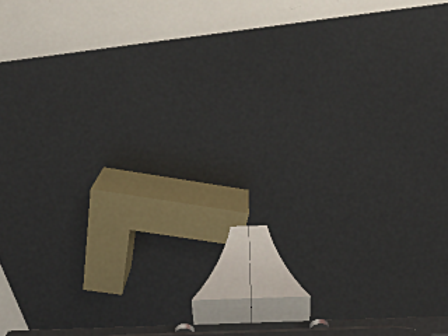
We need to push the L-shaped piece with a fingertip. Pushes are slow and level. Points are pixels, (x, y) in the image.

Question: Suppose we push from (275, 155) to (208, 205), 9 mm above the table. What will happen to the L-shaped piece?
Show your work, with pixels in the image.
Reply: In the image, it goes mostly left.
The center of mass is at (149, 221). Projected to the push's height, it's at (150, 217).
The push's line passes below the center of mass.
Pushing left, below the center of mass, turns it clockwise.
Answer: It slides, and turns clockwise by about 15° (seen from above).
